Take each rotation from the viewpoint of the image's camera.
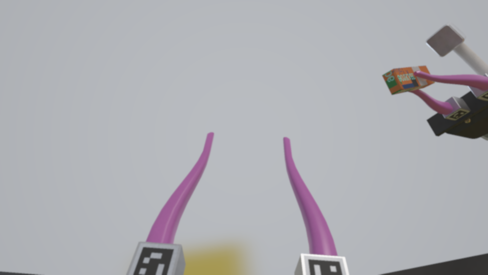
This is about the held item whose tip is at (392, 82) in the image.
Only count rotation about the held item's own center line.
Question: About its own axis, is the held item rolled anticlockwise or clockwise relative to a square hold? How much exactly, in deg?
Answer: 14° clockwise
